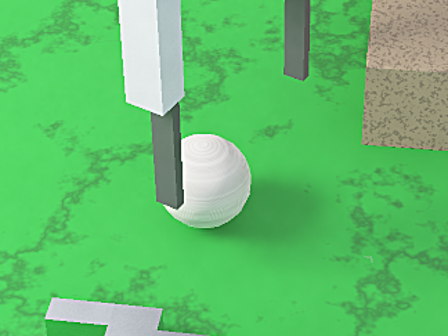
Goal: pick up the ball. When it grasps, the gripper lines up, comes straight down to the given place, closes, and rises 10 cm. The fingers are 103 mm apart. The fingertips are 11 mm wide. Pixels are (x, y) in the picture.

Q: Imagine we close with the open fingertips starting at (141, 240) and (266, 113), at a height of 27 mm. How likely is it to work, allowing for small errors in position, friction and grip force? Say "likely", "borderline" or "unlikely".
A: borderline
